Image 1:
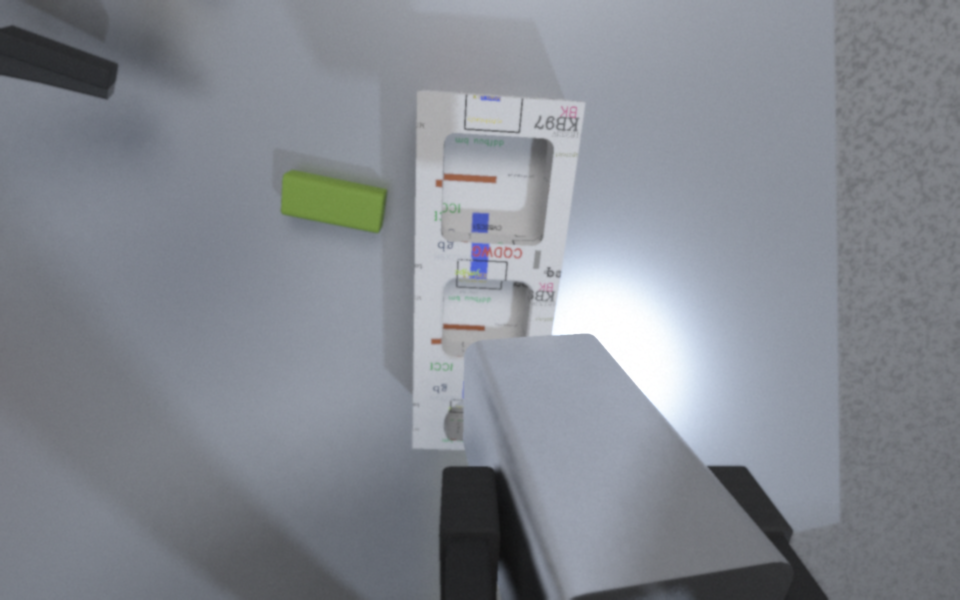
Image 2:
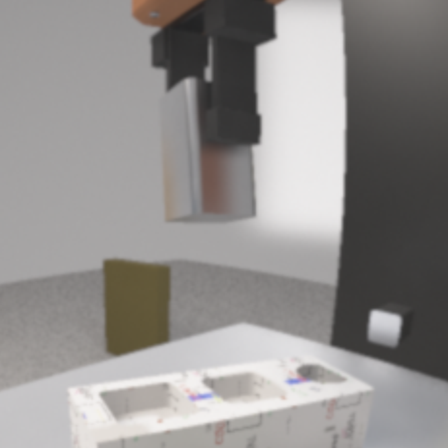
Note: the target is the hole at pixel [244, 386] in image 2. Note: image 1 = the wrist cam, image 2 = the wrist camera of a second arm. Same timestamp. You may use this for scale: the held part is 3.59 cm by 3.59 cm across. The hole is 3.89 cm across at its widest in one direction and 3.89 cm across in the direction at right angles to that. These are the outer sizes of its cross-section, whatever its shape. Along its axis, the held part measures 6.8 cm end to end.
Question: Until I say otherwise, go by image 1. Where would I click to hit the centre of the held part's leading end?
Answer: (529, 395)
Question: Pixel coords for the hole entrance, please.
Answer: (485, 321)
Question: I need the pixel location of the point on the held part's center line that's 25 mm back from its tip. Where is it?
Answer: (561, 460)
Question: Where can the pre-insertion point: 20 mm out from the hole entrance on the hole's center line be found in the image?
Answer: (487, 342)
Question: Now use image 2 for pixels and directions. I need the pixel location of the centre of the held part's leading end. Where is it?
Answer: (209, 218)
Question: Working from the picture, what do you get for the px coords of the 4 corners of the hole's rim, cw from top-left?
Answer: (198, 378), (254, 370), (292, 394), (231, 405)
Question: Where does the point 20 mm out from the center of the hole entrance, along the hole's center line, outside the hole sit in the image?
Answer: (247, 352)
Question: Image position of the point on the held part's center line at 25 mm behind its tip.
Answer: (207, 171)
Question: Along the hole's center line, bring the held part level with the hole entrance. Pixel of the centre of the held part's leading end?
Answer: (204, 387)
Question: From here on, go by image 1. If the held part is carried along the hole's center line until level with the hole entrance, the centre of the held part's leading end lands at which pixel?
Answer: (504, 276)
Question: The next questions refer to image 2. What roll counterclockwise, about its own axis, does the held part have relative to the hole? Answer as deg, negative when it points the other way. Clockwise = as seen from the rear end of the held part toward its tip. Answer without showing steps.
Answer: 3
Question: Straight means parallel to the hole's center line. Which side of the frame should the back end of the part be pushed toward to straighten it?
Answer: Right
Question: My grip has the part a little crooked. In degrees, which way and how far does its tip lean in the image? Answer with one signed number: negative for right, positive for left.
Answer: -4°
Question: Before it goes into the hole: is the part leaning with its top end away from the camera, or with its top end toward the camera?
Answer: away
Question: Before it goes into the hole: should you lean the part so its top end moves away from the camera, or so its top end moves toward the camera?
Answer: toward
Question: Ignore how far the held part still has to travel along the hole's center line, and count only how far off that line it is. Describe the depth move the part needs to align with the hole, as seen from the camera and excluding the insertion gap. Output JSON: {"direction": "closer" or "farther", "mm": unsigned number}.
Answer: {"direction": "farther", "mm": 5.5}
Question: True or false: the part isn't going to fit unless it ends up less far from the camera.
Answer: False
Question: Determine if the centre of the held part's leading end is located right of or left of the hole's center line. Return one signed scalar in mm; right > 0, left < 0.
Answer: -22.3
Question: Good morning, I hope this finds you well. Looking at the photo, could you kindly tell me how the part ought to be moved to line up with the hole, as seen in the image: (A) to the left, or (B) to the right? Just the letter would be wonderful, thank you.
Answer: B
